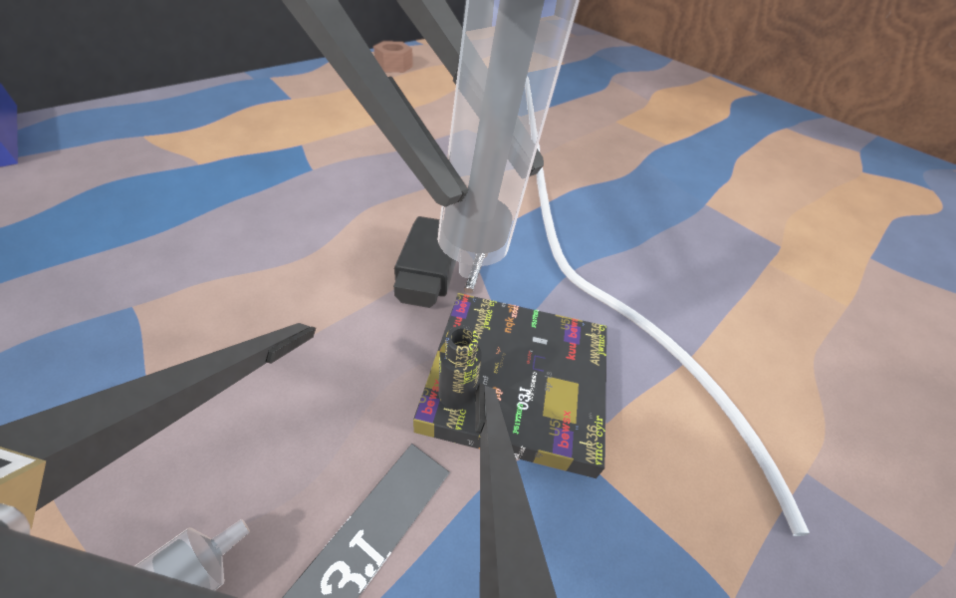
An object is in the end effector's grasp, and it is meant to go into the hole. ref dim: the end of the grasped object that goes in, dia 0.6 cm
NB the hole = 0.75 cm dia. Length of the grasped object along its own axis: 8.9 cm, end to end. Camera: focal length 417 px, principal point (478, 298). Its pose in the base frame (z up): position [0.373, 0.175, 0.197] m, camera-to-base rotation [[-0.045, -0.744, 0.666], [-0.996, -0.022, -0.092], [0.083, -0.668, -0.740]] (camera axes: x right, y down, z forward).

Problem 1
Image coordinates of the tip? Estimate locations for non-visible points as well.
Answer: (467, 272)

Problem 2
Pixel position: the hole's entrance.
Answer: (462, 337)

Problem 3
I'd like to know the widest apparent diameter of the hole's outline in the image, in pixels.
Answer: 22 px

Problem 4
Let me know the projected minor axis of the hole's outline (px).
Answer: 18 px

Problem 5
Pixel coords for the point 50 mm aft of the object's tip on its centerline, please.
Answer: (502, 98)

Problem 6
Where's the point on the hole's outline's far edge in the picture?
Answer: (463, 328)

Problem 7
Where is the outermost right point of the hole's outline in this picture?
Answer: (473, 338)

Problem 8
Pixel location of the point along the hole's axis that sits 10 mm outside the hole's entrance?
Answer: (463, 318)

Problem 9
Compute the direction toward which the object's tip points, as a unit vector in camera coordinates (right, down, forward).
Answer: [-0.16, 0.67, 0.72]

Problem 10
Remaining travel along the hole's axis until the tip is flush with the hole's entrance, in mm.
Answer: 26.3 mm

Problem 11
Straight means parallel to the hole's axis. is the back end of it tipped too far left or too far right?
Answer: right

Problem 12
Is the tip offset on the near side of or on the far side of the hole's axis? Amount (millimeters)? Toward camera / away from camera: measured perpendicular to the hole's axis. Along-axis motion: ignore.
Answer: Far side, 3.9 mm

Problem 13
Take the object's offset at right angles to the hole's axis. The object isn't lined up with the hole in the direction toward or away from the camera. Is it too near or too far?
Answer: Too far

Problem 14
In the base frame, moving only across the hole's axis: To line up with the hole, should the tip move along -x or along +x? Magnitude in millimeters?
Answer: -x, 3.9 mm

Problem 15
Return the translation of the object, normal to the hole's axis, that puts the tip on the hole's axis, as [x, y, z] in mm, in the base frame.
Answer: [-3.9, 0.1, 0.0]

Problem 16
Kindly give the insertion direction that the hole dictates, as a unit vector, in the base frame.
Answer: [0.00, 0.00, -1.00]

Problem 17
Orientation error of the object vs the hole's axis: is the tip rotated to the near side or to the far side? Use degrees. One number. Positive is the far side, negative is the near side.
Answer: -0.9
